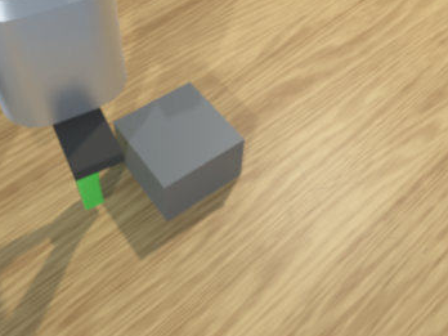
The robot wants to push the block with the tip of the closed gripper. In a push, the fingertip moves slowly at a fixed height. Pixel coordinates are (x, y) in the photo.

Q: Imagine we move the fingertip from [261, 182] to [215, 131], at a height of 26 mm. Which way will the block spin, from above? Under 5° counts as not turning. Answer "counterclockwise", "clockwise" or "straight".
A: counterclockwise
